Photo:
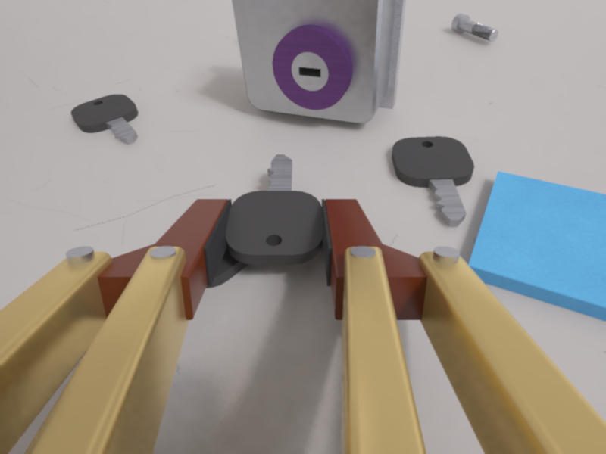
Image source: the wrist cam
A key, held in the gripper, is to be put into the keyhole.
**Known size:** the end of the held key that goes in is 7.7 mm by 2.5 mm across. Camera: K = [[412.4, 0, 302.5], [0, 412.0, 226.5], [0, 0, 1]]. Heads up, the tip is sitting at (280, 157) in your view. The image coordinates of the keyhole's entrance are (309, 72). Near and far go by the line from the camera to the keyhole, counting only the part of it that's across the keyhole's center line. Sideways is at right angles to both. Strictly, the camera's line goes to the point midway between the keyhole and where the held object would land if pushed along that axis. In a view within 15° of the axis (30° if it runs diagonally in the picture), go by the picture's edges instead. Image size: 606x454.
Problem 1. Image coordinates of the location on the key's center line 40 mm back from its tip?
(273, 249)
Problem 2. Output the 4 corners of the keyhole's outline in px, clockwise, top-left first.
(298, 66), (320, 68), (320, 77), (299, 75)
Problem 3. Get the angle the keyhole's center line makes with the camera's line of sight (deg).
31 degrees
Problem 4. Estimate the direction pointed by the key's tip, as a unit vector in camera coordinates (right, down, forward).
[0.00, -0.69, 0.72]
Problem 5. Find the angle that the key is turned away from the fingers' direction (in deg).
21 degrees
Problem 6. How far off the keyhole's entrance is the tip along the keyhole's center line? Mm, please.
33 mm
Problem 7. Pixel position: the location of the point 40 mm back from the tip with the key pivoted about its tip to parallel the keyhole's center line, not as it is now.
(217, 243)
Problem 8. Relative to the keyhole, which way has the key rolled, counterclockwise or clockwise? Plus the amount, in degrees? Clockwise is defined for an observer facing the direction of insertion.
clockwise, 3 degrees
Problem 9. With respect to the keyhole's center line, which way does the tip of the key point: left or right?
left
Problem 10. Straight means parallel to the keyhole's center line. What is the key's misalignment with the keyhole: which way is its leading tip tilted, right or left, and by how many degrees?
Left, 17 degrees
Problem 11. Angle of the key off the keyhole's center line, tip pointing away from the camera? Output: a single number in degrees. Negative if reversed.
13
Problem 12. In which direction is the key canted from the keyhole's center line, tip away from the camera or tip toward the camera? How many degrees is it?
away, 13 degrees
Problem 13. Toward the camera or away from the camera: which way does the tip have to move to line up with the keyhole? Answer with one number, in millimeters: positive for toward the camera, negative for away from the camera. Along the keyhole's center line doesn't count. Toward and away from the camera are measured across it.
10
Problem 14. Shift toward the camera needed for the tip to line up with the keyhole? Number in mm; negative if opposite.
10
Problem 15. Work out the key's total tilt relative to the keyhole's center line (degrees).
21 degrees
